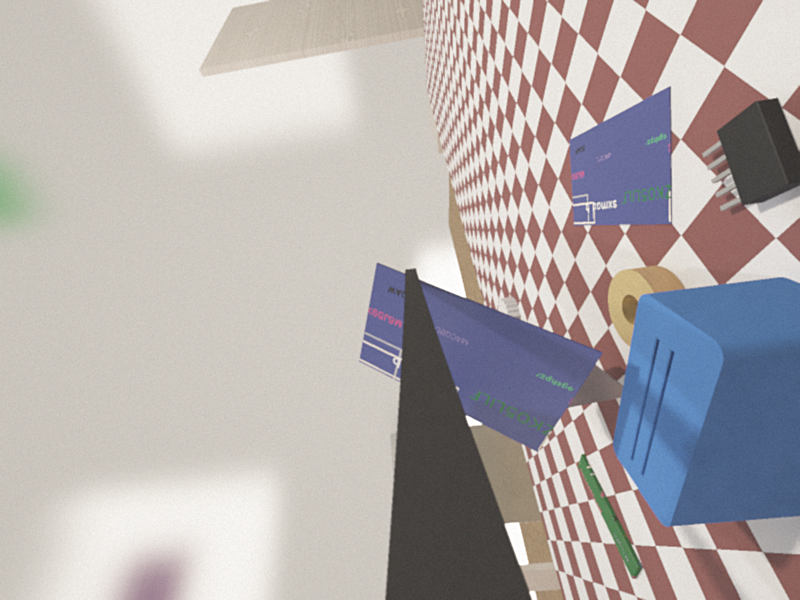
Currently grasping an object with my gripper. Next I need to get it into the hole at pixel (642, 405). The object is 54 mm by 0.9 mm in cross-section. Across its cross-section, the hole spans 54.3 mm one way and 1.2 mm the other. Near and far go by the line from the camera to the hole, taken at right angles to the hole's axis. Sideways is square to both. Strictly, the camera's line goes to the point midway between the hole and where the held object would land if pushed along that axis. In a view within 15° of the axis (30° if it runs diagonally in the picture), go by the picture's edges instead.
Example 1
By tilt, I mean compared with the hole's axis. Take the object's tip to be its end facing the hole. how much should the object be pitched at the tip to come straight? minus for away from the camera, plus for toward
-4°
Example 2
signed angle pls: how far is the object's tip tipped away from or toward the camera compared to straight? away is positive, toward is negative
-4°
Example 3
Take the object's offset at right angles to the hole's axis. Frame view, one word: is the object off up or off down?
up
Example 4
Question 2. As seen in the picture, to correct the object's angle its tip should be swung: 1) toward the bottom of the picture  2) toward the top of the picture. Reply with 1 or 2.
2
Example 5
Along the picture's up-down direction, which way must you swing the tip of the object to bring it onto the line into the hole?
Upward
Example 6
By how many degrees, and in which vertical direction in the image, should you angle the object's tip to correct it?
33° up
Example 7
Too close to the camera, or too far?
Too far.
